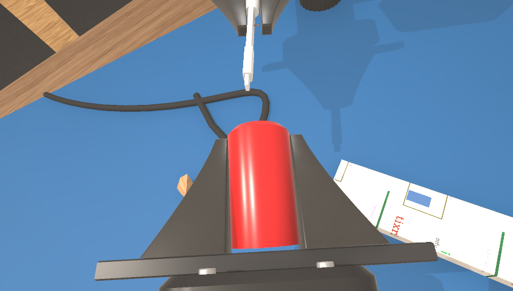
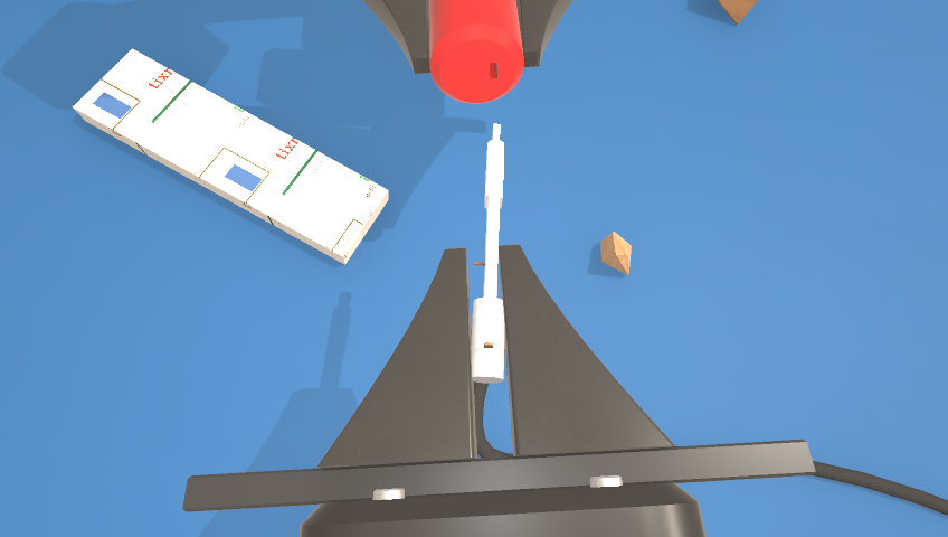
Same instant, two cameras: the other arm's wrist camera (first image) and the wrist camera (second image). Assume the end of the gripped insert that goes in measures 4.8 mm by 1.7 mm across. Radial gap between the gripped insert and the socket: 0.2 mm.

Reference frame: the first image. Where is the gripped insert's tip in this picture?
x=246, y=88
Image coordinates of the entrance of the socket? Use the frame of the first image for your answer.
x=247, y=130
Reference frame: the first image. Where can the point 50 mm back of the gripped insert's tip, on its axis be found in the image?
x=252, y=5
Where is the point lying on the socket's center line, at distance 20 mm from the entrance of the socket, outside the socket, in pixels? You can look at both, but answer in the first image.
x=245, y=87
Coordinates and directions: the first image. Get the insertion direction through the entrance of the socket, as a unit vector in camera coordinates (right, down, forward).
[0.06, 0.96, -0.29]
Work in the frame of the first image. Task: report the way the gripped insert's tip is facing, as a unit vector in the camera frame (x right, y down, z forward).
[-0.04, 0.92, -0.38]
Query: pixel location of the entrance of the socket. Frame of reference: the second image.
x=493, y=71
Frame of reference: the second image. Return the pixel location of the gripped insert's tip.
x=496, y=129
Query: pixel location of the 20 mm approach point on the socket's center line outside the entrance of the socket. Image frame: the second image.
x=498, y=126
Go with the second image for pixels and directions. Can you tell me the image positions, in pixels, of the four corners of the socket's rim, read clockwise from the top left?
x=489, y=63, x=497, y=62, x=497, y=78, x=489, y=79
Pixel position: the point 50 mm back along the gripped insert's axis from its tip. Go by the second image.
x=488, y=322
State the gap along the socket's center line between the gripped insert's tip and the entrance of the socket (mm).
20 mm
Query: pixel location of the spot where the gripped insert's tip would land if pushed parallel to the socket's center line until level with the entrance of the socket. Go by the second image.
x=491, y=74
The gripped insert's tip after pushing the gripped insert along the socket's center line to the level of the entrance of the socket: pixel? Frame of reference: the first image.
x=249, y=131
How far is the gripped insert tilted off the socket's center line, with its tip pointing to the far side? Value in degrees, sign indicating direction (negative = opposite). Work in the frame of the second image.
-5.7
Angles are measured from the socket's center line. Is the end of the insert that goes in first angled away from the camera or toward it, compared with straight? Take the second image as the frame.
toward
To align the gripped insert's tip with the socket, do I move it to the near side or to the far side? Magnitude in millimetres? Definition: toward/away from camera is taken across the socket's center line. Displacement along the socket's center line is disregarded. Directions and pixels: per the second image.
Near side, 1 mm
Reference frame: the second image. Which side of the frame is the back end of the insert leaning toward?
Left
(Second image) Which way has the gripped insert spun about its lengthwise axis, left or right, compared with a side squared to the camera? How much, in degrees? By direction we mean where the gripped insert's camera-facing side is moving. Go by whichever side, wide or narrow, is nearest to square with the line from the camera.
Right, 2.5 degrees
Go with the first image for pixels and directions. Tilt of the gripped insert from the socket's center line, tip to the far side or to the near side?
Near side
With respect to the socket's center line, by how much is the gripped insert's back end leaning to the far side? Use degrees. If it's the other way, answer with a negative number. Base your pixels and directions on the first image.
+5.8
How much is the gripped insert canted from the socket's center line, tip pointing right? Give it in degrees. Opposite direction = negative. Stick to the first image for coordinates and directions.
-5.9
